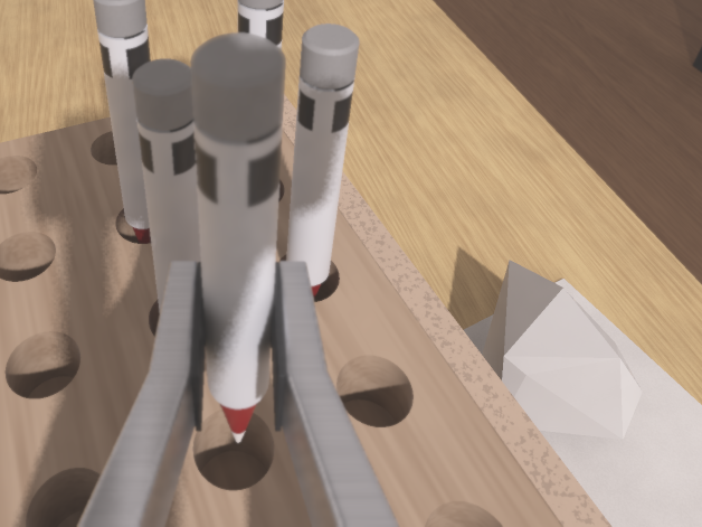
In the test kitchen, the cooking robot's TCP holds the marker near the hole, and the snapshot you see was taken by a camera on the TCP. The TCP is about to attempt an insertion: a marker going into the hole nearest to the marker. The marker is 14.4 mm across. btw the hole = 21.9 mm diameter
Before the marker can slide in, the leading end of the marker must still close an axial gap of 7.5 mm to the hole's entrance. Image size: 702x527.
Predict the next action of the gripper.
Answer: It's lined up and straight, so push it straight in.
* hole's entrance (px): [233, 447]
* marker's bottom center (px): [238, 439]
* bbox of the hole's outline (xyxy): [193, 407, 274, 490]
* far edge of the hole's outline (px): [233, 407]
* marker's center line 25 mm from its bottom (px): [238, 388]
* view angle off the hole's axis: 25.2°
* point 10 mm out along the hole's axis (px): [233, 428]
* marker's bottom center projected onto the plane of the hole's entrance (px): [238, 453]
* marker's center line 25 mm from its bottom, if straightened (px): [238, 388]
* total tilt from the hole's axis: 0.1°
